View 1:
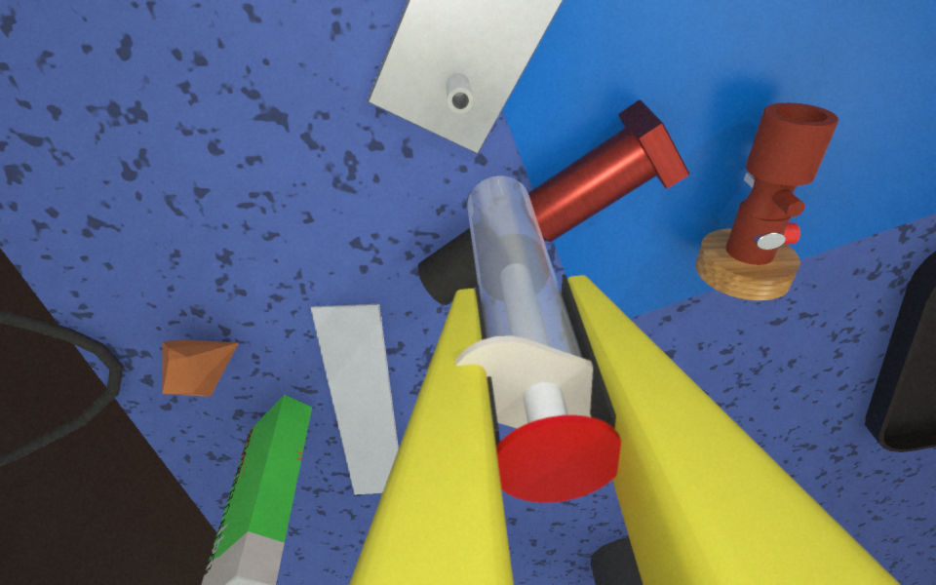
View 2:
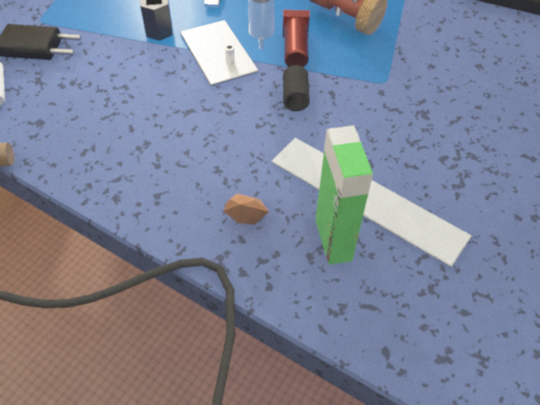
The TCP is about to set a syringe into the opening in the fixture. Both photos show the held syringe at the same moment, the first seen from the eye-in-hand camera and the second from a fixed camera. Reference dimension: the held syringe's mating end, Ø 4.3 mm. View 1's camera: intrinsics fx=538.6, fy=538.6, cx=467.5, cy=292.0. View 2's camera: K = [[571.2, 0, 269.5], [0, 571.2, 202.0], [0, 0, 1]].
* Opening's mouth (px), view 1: [460, 100]
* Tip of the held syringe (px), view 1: [493, 181]
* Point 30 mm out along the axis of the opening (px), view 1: [467, 140]
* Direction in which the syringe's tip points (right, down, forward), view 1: [-0.07, -0.61, 0.79]
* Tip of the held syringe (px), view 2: [261, 47]
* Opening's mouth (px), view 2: [229, 47]
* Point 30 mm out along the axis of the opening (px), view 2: [227, 13]
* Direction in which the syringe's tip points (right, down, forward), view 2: [-0.01, 0.60, 0.80]
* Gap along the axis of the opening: 5 mm
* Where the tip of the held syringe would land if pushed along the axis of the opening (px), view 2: [261, 52]
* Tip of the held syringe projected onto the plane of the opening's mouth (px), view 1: [491, 175]

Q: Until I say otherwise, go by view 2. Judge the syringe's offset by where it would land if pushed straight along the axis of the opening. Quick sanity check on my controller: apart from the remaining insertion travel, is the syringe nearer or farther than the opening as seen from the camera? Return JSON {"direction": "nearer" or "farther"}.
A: {"direction": "nearer"}

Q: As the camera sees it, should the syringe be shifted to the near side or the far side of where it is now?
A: the far side

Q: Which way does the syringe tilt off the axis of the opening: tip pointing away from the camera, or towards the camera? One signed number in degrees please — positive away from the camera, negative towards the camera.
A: 0.0

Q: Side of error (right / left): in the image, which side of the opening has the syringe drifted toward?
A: Right

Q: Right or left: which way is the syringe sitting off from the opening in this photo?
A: right
